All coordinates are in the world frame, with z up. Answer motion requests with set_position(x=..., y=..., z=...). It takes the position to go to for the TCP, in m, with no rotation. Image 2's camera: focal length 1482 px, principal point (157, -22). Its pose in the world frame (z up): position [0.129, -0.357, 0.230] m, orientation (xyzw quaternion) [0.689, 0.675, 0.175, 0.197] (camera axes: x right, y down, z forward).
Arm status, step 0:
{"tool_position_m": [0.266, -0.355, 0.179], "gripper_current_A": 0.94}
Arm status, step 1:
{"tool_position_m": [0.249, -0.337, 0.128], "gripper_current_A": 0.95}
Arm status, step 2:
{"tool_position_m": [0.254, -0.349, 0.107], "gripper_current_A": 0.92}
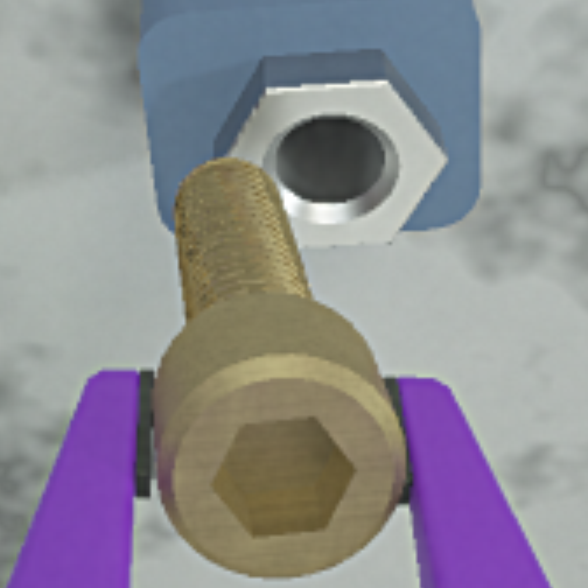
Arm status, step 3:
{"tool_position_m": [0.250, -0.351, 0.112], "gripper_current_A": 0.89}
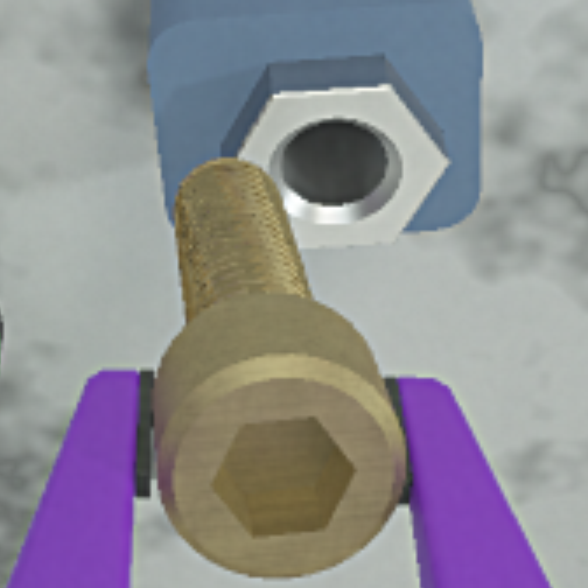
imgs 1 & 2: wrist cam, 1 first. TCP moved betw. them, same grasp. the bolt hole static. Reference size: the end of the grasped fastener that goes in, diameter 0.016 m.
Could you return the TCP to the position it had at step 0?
set_position(x=0.266, y=-0.355, z=0.179)
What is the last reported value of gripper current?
0.89 A
